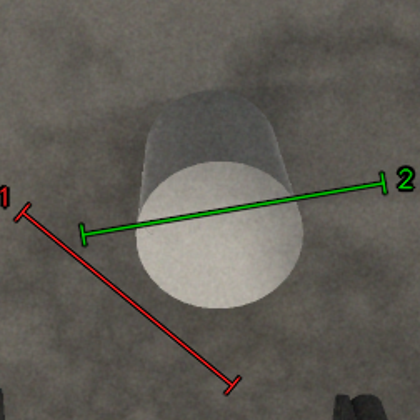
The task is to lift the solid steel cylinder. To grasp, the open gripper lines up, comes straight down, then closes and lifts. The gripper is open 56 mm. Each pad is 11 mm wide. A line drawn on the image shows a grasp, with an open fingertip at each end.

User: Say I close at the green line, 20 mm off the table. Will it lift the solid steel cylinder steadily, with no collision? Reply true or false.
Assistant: true
